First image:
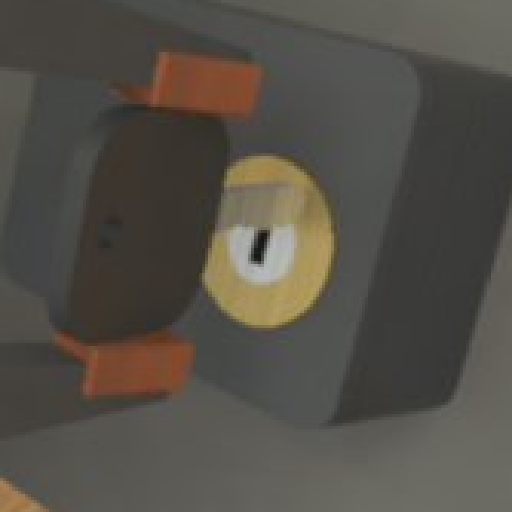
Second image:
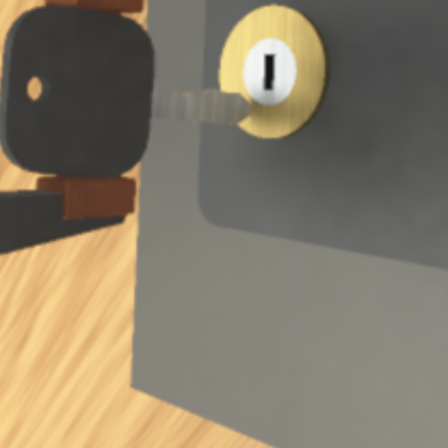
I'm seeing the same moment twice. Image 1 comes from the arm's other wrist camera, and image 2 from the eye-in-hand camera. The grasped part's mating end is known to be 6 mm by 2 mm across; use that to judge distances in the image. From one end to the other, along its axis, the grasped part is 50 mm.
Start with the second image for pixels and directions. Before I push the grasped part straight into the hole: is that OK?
Not yet. Swing the grasped part's rear end 3° down in the image and 8° towards the camera, pivoting on its leading end. Shift the grasped part 7.1 mm up in the image and 4.3 mm towards the camera. Then push it straight in.
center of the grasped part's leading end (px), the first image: x=296, y=202
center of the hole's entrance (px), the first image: x=261, y=241
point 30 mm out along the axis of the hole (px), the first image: x=113, y=241
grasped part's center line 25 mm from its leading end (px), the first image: x=196, y=215
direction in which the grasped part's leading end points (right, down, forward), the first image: [0.61, -0.07, 0.79]
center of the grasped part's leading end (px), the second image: x=247, y=109
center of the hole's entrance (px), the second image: x=269, y=71
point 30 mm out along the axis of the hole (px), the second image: x=146, y=63
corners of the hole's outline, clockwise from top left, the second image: x=264, y=53, x=275, y=53, x=274, y=90, x=263, y=89
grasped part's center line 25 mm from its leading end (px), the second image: x=135, y=98
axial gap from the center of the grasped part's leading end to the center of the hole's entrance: 0.3 mm
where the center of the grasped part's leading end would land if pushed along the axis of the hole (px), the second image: x=249, y=109
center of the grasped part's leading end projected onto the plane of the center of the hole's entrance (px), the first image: x=297, y=202
